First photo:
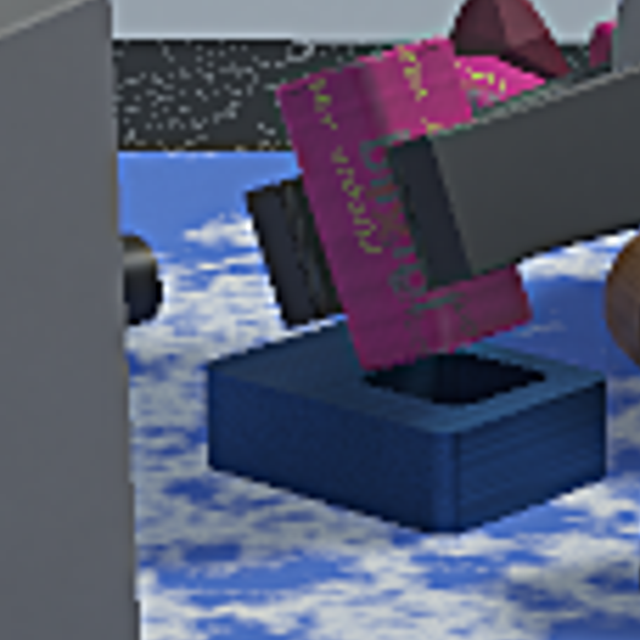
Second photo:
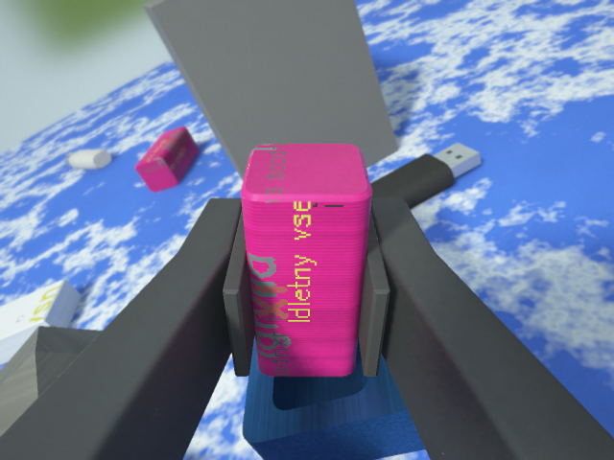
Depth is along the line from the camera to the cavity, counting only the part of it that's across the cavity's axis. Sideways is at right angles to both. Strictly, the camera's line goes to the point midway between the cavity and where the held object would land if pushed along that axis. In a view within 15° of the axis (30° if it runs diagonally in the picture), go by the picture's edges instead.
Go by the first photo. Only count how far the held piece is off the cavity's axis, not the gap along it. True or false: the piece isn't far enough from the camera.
True
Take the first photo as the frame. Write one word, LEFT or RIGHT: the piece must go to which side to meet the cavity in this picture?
RIGHT
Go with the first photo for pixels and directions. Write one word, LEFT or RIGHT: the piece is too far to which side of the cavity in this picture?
LEFT
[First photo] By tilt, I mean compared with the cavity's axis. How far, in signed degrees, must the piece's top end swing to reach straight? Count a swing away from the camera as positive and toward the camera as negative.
-14°
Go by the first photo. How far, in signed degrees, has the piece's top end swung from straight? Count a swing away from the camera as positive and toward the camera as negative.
+14°
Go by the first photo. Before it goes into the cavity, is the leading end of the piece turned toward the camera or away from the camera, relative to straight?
toward
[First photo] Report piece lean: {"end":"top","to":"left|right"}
{"end":"top","to":"left"}
